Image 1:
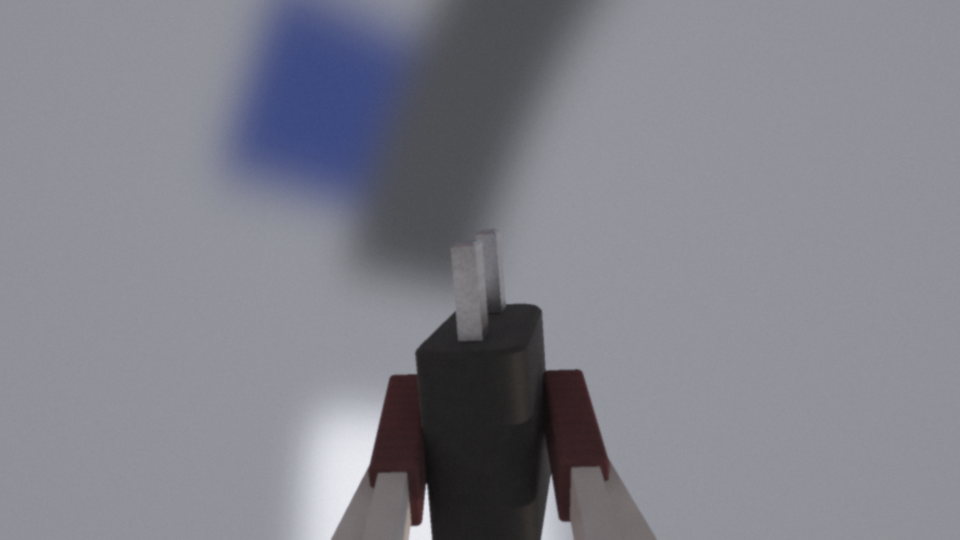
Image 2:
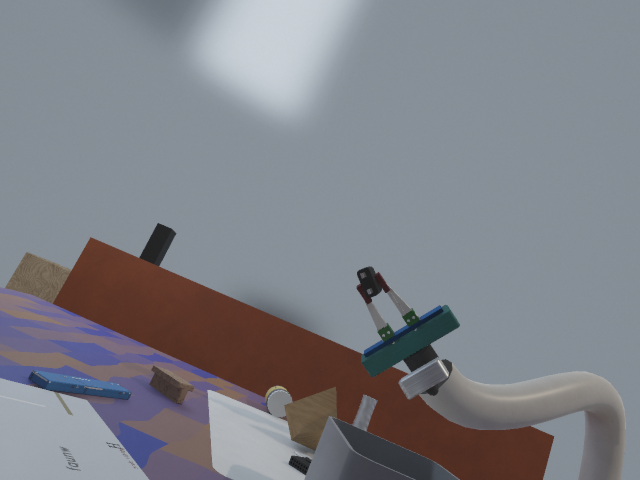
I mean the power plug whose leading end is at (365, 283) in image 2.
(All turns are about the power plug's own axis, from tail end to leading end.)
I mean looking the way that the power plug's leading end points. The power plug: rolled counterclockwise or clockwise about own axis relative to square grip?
Counterclockwise
